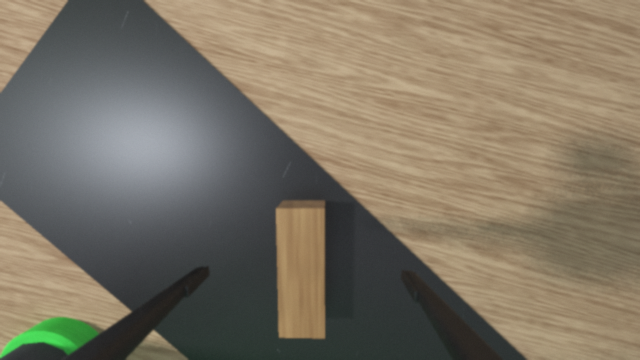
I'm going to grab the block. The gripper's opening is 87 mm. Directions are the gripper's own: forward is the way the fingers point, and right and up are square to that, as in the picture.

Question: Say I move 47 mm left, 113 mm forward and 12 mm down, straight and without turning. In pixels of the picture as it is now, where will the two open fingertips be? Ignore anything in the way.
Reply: (216, 224) and (312, 225)

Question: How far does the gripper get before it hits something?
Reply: About 93 mm

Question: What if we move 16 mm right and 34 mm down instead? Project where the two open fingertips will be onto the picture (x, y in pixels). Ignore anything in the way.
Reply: (246, 340) and (433, 345)

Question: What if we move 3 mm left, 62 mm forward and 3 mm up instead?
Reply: (245, 224) and (370, 226)
